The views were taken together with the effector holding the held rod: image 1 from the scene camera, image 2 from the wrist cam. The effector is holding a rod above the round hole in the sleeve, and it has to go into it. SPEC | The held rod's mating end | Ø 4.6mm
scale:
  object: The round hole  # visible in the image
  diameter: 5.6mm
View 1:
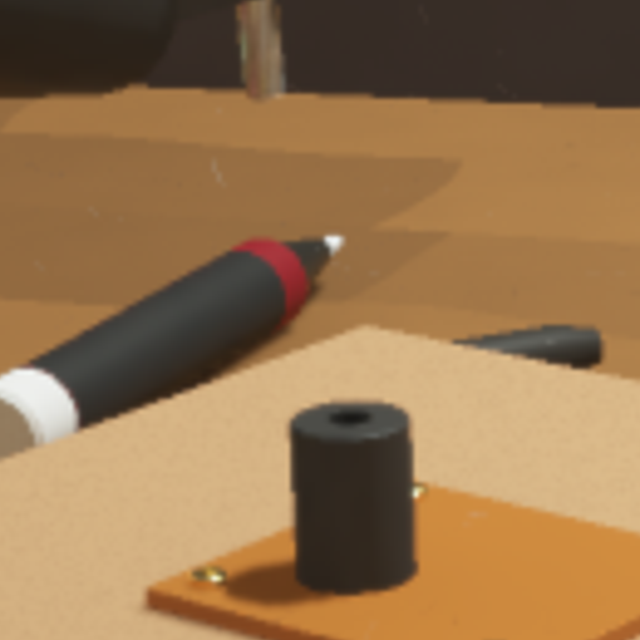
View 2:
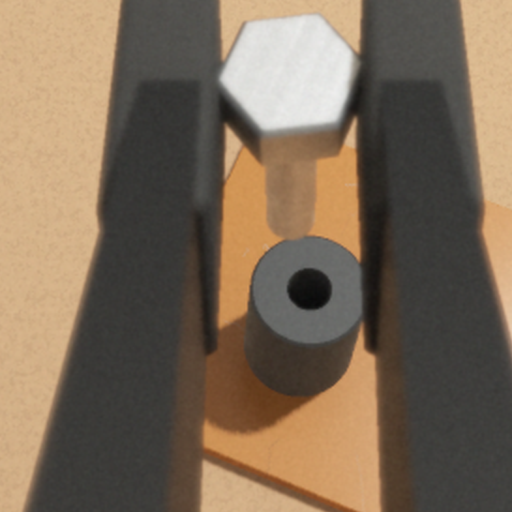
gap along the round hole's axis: 42 mm
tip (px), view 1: (266, 96)
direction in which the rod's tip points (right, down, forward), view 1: [0.09, 0.97, 0.21]
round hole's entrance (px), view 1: (349, 418)
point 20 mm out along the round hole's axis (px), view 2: (323, 223)
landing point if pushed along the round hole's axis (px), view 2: (268, 361)
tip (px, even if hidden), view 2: (290, 219)
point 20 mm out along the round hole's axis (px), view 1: (342, 258)
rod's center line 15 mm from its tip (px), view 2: (290, 150)
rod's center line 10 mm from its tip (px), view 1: (257, 12)
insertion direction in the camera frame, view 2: [-0.06, 0.48, 0.87]
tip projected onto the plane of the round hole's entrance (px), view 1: (283, 439)

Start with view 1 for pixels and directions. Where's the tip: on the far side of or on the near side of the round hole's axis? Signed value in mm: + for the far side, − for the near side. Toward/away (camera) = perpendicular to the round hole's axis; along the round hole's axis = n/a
-7

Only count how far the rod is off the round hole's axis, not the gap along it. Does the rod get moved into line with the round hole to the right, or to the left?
right

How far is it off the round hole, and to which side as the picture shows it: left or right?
8 mm to the left

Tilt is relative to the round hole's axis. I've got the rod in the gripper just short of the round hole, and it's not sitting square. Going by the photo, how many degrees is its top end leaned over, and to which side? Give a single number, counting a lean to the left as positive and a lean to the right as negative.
3°

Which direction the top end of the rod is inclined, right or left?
It is inclined to the left.
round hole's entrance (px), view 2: (309, 289)

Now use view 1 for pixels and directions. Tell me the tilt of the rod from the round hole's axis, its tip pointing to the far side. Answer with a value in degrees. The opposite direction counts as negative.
-1
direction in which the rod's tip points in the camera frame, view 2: [0.00, 0.48, 0.88]

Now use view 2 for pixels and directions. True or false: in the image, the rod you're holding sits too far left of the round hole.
True

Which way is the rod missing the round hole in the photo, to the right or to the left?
It's missing it to the left.
